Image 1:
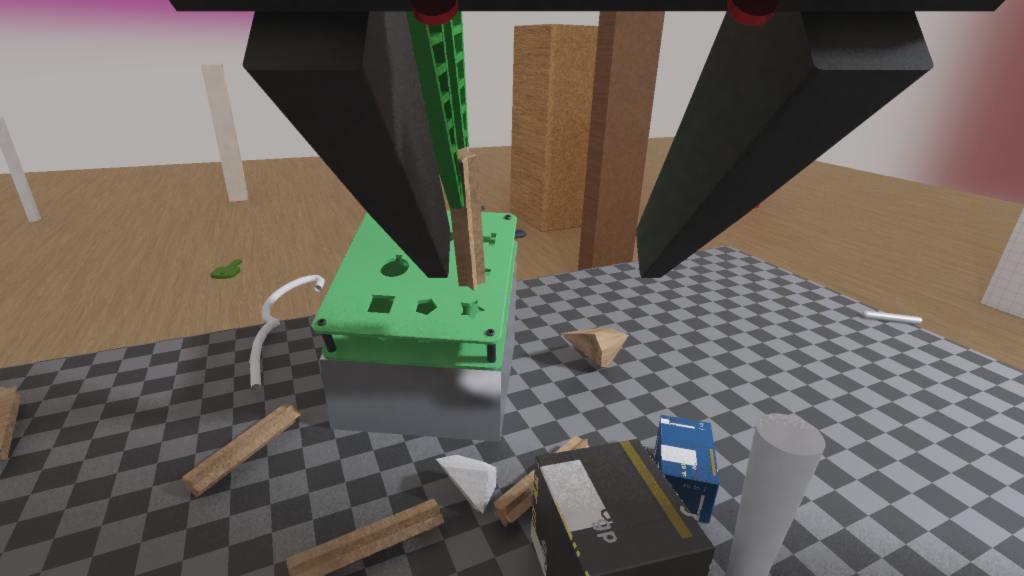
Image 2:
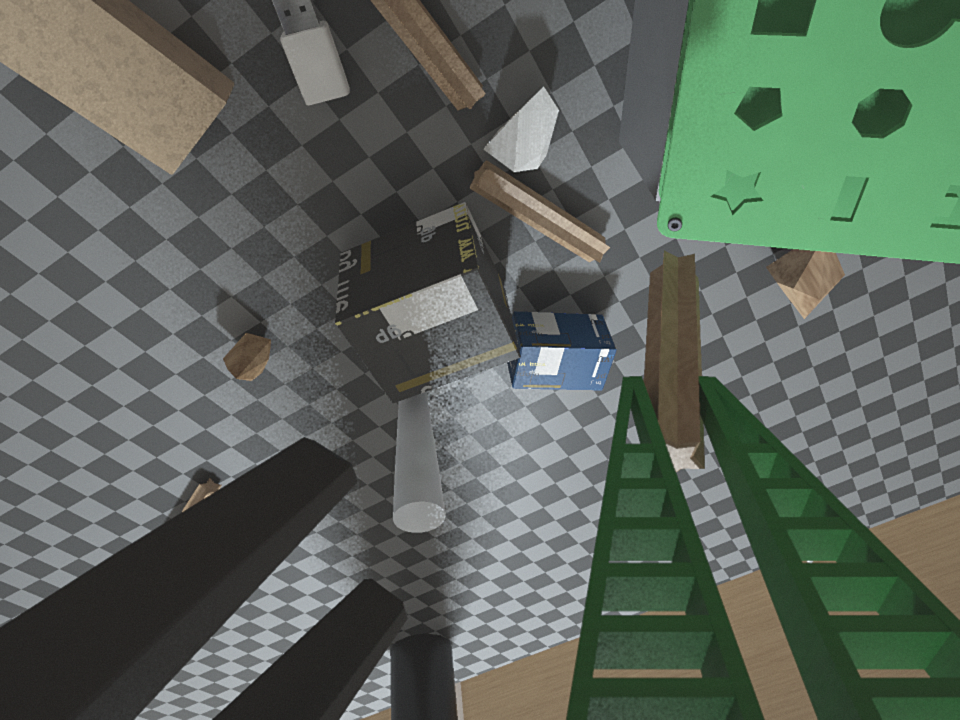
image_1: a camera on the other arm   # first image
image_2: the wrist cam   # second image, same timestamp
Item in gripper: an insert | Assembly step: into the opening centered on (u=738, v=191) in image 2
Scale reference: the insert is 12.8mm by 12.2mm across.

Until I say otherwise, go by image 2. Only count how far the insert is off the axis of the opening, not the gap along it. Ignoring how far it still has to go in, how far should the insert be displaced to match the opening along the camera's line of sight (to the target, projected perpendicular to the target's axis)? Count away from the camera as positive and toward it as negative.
-1 mm

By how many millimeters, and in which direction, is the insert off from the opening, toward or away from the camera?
1 mm away from the camera

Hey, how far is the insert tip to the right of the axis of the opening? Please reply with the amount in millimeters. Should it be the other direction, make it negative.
-18

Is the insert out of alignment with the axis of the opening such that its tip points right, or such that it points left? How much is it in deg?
0 deg

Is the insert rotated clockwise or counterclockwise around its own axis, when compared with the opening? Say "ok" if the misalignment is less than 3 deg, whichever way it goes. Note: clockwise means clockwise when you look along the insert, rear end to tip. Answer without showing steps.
ok
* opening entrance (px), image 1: (470, 309)
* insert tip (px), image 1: (471, 282)
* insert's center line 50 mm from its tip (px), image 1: (463, 192)
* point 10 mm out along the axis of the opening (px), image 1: (469, 296)
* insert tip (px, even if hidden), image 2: (675, 267)
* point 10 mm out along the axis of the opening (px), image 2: (740, 207)
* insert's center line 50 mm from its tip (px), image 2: (674, 397)
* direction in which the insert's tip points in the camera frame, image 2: [0.22, -0.66, 0.72]
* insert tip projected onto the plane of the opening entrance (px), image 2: (676, 201)
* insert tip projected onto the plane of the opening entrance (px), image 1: (475, 333)

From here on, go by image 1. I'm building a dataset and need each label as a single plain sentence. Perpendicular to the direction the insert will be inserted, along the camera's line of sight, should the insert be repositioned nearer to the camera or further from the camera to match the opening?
It should be repositioned further from the camera.

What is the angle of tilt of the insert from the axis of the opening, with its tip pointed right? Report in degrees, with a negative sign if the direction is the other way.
0

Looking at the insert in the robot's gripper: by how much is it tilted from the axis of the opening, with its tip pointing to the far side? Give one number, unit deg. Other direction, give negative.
0
